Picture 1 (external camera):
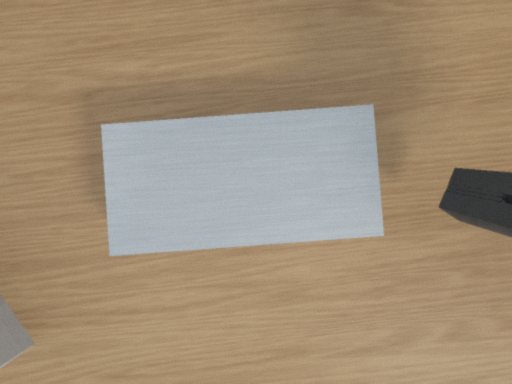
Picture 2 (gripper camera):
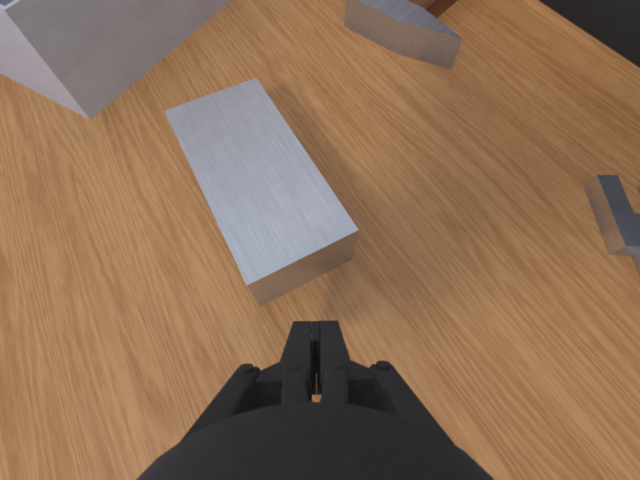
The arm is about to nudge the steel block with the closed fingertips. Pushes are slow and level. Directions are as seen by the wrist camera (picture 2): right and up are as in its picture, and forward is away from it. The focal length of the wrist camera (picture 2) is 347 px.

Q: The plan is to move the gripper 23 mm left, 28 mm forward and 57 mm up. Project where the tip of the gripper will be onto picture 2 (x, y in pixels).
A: [274, 226]

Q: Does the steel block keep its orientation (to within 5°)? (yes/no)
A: yes
